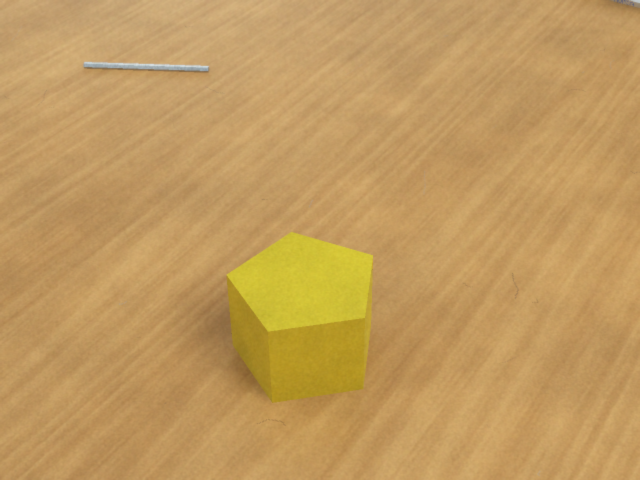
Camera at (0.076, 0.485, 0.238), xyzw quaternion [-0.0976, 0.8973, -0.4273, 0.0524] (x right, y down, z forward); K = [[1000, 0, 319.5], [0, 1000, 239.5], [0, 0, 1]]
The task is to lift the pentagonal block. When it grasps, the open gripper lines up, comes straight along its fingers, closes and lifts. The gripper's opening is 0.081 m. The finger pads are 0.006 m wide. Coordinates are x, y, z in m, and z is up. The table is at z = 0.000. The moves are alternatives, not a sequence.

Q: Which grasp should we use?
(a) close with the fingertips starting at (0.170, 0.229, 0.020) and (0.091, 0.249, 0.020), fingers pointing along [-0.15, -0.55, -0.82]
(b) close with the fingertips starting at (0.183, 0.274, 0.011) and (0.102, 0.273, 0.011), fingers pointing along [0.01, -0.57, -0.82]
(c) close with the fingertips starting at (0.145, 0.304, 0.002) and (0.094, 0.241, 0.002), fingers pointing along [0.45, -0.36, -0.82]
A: (a)

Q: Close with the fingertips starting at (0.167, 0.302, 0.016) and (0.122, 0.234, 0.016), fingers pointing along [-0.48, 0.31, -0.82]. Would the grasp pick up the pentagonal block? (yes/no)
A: yes

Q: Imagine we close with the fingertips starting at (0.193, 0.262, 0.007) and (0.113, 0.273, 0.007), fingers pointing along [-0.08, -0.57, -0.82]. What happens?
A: A finger catches its edge, and pushes it aside.

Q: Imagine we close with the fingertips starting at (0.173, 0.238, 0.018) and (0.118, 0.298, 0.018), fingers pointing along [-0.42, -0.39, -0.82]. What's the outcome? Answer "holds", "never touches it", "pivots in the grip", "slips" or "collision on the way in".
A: holds
